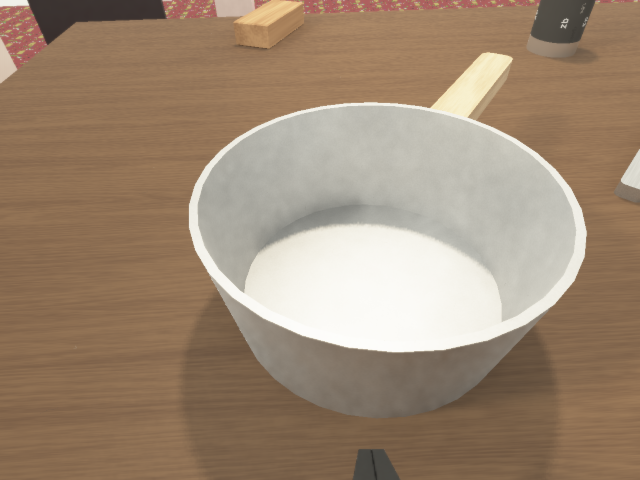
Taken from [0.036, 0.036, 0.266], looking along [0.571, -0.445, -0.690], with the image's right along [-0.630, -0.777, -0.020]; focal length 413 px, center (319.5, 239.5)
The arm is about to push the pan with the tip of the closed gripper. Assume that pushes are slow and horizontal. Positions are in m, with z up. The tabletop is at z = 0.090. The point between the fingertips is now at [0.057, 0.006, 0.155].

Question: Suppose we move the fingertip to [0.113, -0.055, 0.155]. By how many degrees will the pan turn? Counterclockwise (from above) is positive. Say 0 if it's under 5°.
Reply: 0
